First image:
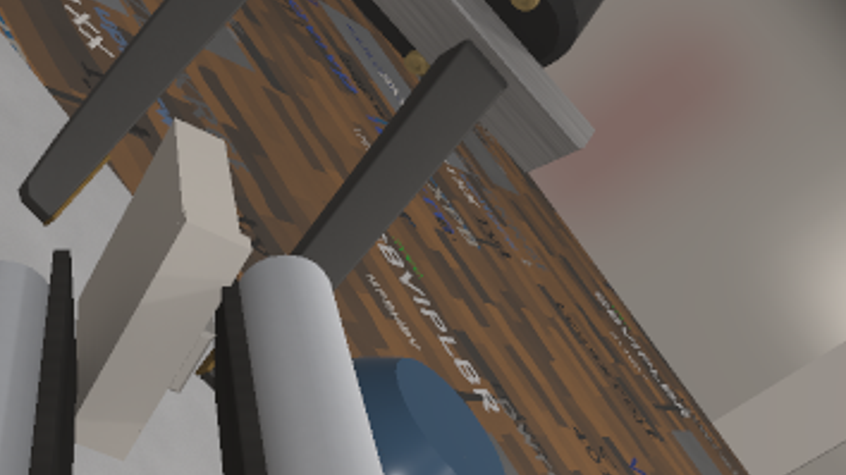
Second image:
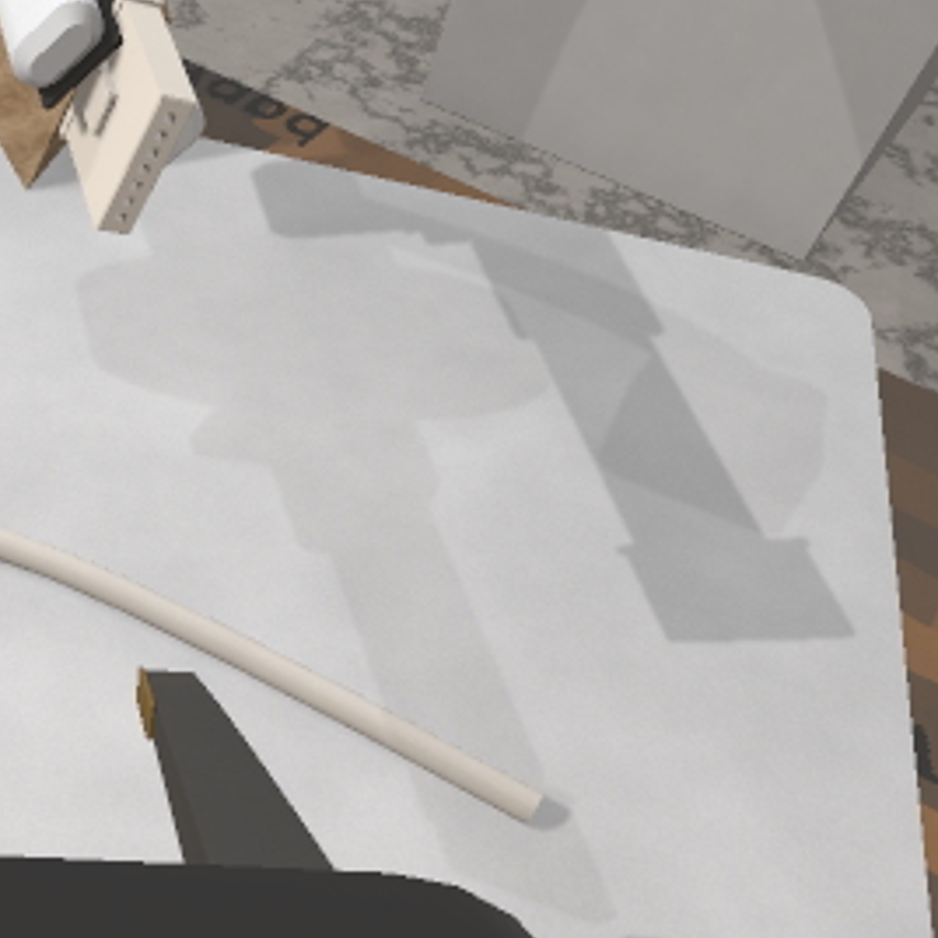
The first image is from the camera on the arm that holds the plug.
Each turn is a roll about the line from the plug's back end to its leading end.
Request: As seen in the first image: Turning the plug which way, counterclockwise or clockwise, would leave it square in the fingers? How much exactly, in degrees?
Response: counterclockwise, 27°
